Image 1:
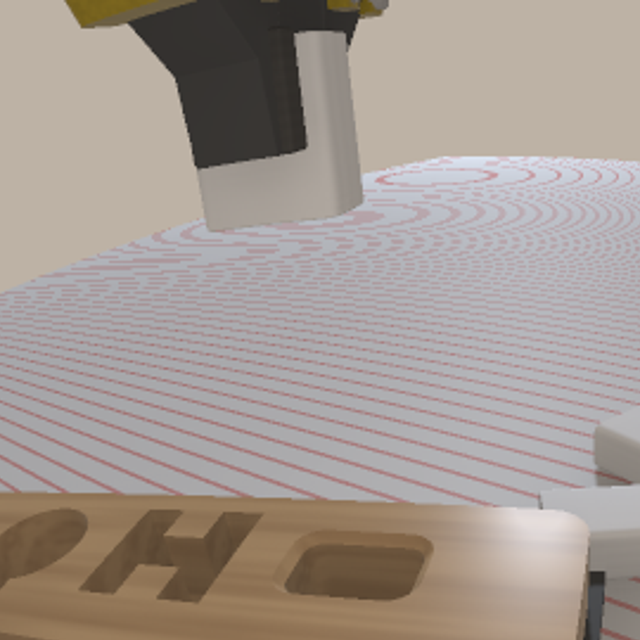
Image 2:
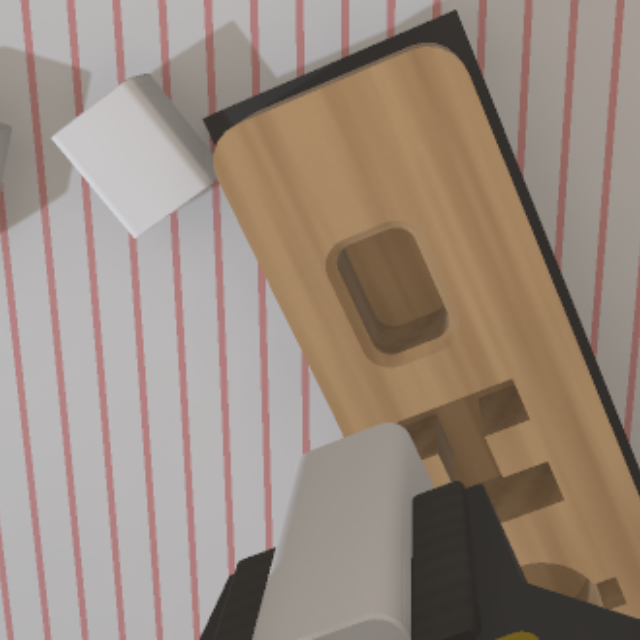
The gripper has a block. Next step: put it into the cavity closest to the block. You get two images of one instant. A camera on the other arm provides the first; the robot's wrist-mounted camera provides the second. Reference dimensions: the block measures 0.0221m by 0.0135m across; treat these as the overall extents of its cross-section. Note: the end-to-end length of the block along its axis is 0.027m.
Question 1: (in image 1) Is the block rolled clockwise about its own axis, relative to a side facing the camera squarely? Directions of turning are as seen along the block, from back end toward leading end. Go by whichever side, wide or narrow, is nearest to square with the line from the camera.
Yes
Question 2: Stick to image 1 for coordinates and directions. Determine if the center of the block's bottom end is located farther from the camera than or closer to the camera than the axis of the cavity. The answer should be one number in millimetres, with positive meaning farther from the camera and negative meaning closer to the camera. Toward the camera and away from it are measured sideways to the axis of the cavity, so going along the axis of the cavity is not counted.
-0.3
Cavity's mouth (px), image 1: (352, 562)
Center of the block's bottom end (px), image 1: (285, 216)
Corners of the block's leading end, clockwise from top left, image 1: (201, 234), (242, 215), (368, 201), (337, 218)
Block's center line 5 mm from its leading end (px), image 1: (281, 184)
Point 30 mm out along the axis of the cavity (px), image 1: (325, 419)
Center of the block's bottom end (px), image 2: (384, 515)
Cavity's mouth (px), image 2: (393, 296)
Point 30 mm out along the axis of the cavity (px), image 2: (387, 367)
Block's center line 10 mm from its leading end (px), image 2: (380, 581)
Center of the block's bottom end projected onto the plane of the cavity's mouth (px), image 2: (397, 298)
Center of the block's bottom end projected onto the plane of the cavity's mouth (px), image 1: (347, 564)
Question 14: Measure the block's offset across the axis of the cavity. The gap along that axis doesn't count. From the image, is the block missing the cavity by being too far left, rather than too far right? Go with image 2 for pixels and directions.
No
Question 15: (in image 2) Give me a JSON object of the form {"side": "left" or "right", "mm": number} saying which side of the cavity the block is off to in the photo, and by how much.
{"side": "right", "mm": 1.0}
